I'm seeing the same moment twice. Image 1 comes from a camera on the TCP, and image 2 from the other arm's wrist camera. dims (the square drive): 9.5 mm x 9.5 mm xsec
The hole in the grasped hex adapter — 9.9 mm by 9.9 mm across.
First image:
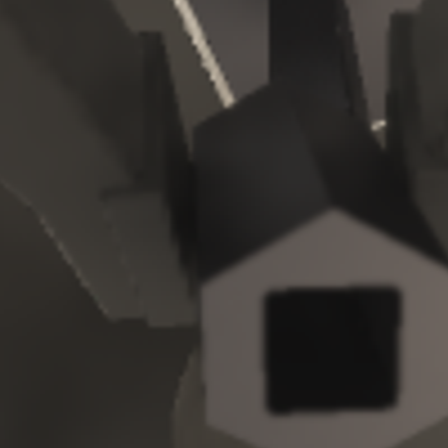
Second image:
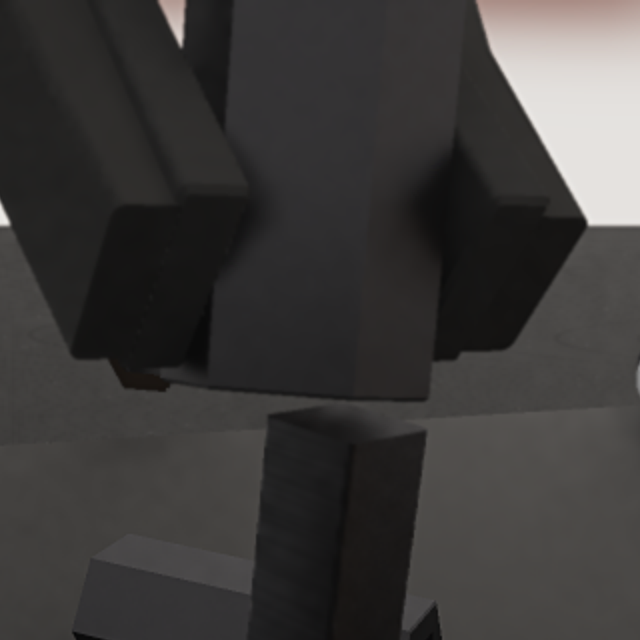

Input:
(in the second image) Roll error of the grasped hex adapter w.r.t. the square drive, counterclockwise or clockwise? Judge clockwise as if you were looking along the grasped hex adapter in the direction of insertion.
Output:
Clockwise
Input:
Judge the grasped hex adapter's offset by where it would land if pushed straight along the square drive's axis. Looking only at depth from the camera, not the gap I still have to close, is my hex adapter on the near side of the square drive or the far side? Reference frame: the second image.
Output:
It's on the near side.
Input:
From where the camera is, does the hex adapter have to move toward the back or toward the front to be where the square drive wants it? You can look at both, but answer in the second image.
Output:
back
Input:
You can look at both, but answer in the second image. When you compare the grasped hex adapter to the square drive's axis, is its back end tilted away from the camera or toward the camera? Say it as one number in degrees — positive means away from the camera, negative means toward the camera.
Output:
+11
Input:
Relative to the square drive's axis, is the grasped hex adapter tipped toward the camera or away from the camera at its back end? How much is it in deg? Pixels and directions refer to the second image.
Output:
Away, 11°
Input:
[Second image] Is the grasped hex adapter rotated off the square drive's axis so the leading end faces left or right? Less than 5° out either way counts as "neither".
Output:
neither
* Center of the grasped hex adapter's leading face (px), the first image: [279, 172]
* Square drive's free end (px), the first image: [327, 161]
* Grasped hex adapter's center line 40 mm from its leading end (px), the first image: [321, 313]
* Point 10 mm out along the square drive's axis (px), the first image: [331, 203]
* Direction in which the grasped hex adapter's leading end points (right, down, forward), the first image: [-0.14, -0.50, 0.85]
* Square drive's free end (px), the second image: [347, 422]
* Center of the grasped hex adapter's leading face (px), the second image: [292, 391]
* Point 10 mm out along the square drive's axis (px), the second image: [361, 297]
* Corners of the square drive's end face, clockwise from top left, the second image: [263, 415], [343, 402], [431, 429], [351, 444]
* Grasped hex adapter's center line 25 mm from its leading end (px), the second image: [318, 58]
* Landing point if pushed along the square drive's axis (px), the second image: [289, 423]
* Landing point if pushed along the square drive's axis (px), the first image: [279, 162]
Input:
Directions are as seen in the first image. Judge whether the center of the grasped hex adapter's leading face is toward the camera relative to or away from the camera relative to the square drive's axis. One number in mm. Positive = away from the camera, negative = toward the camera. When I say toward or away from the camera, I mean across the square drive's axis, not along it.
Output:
-0.3
